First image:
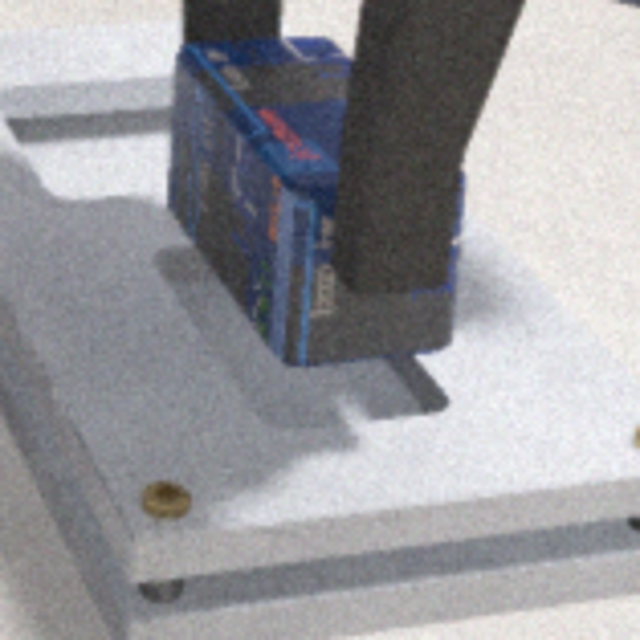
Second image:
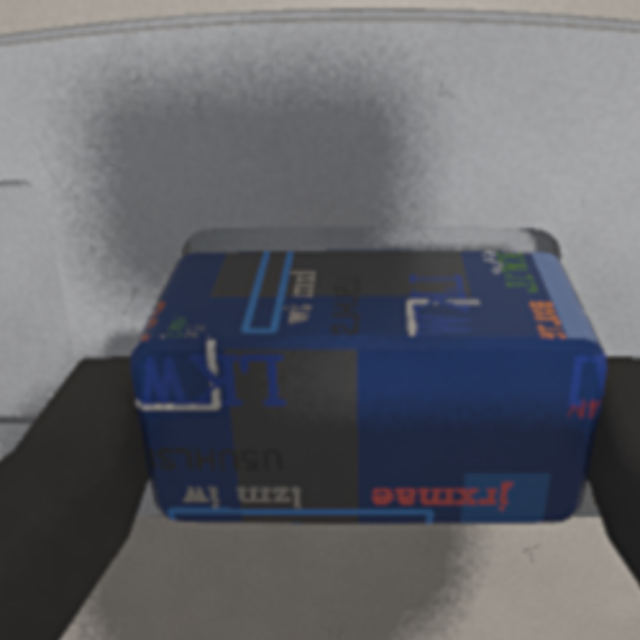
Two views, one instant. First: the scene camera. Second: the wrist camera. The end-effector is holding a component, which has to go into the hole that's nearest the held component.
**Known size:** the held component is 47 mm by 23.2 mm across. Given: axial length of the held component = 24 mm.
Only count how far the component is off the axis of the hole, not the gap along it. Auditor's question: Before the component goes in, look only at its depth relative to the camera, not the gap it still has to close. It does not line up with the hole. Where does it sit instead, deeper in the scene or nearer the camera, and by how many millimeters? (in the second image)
Nearer the camera, 0.8 mm
